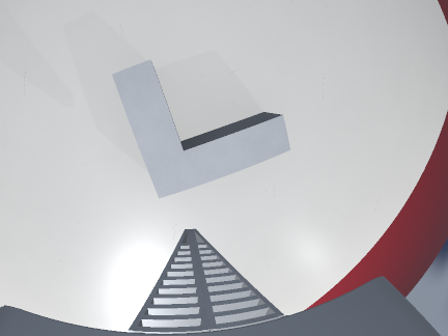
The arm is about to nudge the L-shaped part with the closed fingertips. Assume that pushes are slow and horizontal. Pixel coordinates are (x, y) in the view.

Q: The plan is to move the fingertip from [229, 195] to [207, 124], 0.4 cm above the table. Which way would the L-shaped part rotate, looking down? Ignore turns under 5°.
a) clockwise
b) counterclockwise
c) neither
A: b
